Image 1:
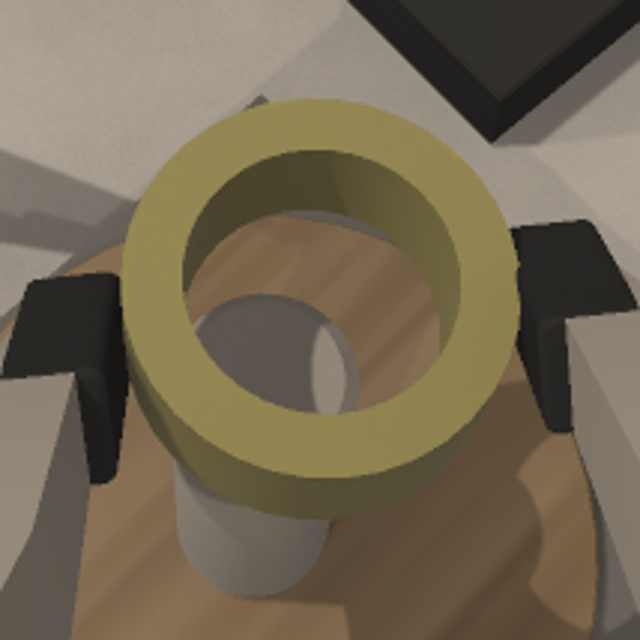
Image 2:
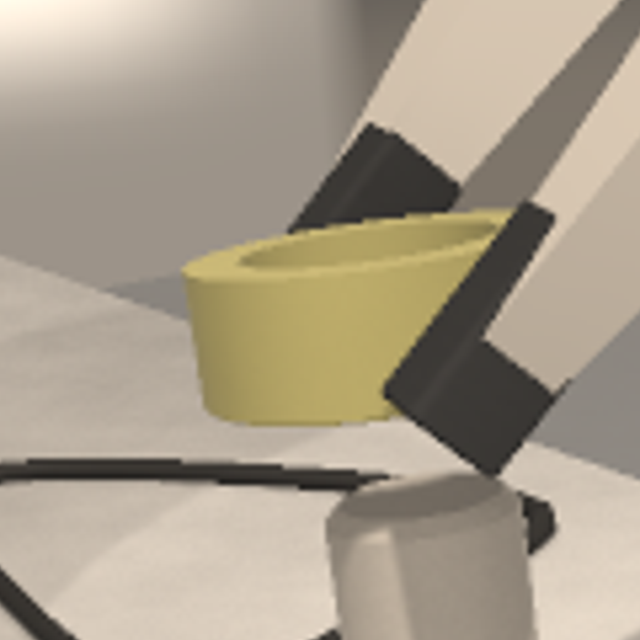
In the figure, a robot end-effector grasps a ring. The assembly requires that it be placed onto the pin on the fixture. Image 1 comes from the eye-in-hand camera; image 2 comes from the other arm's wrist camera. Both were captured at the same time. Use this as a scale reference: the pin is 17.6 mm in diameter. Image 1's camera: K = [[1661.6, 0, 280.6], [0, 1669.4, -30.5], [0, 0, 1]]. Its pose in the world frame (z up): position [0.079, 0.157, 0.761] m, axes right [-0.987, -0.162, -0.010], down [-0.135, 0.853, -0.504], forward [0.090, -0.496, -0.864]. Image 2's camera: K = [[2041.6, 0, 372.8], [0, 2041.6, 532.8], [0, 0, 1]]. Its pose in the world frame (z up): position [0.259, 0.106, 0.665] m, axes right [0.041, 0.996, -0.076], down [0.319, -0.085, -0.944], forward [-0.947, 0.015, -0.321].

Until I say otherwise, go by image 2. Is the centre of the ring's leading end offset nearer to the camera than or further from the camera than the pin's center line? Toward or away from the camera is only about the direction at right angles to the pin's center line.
further
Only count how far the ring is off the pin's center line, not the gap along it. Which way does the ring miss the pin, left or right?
left
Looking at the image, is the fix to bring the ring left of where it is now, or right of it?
The fix is to bring it right.
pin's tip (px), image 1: (265, 377)
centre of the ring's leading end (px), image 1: (311, 330)
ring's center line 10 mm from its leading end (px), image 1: (319, 286)
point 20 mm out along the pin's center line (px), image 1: (273, 294)
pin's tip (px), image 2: (420, 494)
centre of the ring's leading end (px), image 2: (387, 381)
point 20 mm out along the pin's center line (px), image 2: (390, 270)
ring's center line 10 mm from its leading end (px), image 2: (372, 269)
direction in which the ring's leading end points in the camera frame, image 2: [0.13, 0.96, 0.26]
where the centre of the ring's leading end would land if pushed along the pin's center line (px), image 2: (401, 487)
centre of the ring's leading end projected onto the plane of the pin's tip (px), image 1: (305, 368)
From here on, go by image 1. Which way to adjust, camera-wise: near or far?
Near.
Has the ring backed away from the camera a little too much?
Yes
